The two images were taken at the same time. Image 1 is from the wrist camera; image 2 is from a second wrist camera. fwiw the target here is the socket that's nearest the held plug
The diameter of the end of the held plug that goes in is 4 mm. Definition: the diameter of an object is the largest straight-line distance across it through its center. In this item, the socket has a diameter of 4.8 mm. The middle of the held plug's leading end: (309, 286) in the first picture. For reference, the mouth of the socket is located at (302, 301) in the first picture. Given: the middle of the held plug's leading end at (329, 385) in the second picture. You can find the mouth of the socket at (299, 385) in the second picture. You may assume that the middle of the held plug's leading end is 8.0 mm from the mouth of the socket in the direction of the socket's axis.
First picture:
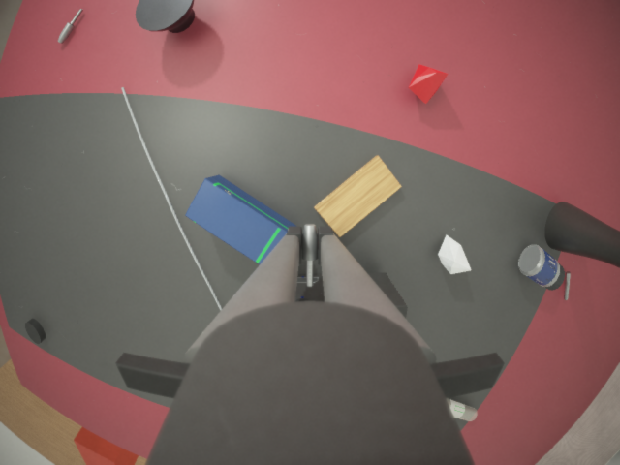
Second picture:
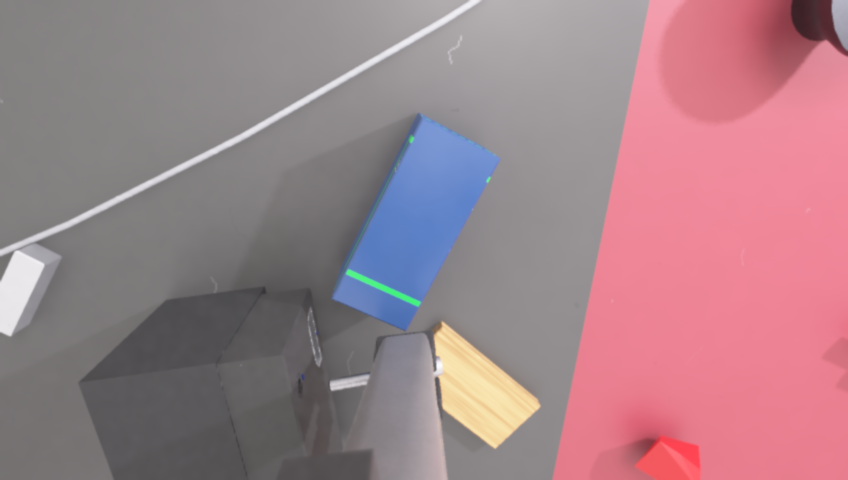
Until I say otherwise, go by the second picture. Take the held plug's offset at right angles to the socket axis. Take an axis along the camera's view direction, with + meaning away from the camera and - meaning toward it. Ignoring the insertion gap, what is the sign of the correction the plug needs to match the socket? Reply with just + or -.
-
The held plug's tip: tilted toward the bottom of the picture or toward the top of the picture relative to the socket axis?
Down
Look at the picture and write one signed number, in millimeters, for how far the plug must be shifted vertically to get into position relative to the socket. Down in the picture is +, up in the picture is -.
-1.2 mm
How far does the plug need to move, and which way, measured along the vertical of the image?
1.2 mm toward the top
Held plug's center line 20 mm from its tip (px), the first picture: (309, 255)
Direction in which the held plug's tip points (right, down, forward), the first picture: [0.00, 0.98, 0.19]
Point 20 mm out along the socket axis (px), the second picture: (361, 376)
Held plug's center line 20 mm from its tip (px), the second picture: (387, 374)
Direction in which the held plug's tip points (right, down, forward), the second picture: [-0.98, 0.15, -0.10]
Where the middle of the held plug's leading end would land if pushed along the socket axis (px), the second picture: (305, 388)
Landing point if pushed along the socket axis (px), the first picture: (309, 297)
